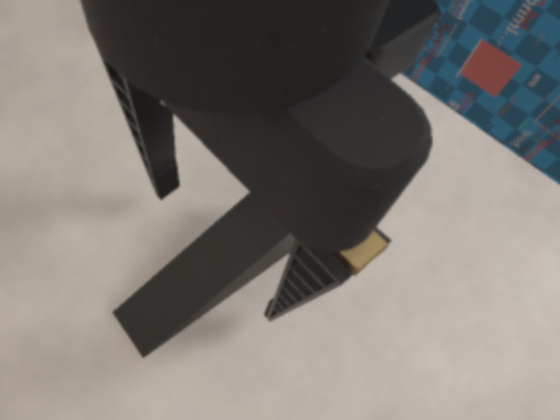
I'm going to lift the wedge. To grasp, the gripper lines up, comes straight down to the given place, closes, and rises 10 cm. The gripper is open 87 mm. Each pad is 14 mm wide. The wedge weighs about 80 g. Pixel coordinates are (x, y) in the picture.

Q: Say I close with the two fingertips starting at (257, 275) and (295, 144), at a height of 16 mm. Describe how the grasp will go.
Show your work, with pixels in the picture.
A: Way in: a finger hits the wedge at (251, 265).
Answer: A finger hits the wedge on the way in.
